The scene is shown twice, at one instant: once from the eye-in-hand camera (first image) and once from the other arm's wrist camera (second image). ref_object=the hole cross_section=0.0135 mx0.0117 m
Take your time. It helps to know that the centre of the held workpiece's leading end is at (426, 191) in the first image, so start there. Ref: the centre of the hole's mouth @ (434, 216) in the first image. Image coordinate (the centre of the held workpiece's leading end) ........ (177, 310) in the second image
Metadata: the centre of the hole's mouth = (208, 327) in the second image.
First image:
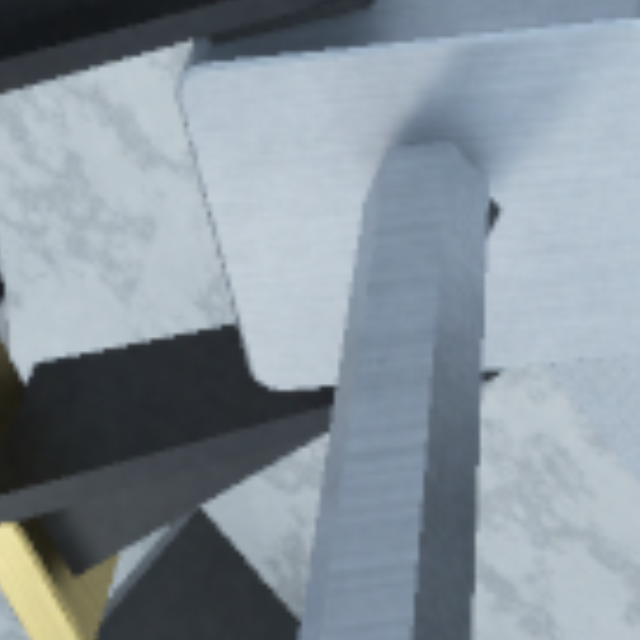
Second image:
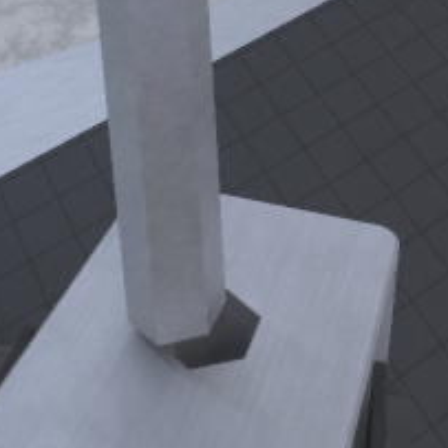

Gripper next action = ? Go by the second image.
Swing the held workpiece's back end 3.4° right and 5.0° towards the camera, pivoting on its tip. Move the held workpiece 0.39 cm right and 0.16 cm towards the camera. Then guide it straight in.
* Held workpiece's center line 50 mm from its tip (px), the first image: (392, 555)
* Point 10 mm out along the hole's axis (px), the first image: (424, 282)
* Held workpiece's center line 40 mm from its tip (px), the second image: (154, 15)
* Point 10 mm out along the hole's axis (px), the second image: (209, 264)
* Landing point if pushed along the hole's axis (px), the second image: (177, 319)
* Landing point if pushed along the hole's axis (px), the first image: (428, 182)
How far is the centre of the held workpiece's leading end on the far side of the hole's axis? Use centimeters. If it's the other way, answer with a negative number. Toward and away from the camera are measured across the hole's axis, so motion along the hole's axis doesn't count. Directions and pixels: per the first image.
-0.40
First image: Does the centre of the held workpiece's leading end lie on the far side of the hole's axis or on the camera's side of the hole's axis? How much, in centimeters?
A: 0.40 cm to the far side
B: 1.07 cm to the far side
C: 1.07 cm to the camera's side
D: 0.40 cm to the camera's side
D
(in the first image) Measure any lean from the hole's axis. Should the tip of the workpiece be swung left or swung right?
It should be swung right.
